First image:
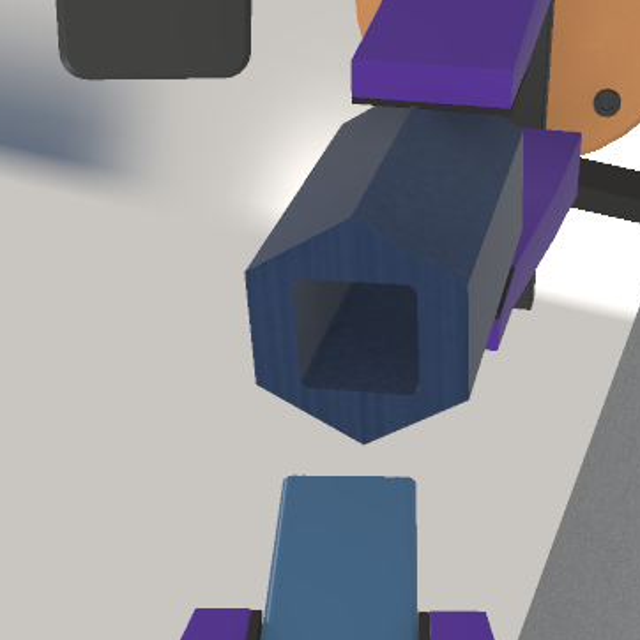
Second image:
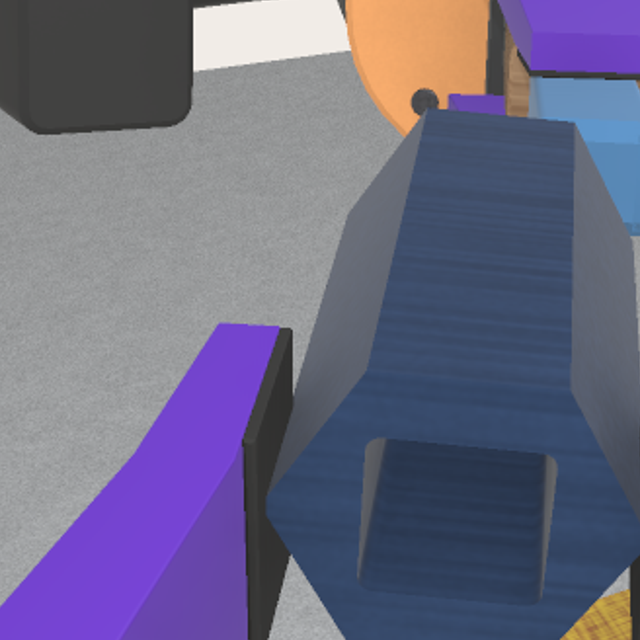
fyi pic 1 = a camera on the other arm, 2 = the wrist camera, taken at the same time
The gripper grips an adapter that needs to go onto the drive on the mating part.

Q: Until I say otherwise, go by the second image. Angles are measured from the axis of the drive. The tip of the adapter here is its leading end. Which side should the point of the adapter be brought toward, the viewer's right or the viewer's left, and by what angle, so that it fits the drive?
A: The viewer's left, 3°

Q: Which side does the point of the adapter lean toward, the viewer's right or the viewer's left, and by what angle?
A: The viewer's right, 3°

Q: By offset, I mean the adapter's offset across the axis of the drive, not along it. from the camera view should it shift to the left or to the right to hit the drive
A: to the right

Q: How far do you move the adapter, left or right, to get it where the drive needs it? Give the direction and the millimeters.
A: 11.0 mm right

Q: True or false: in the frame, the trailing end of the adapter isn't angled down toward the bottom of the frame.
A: False

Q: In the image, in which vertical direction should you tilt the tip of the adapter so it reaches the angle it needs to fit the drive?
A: Down

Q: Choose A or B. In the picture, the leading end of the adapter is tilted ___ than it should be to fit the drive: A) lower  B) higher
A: B

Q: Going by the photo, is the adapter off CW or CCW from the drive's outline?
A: It's off 2° CW.

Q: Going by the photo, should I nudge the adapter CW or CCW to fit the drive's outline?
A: Nudge it 2° CCW.

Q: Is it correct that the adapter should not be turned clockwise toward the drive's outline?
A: Yes
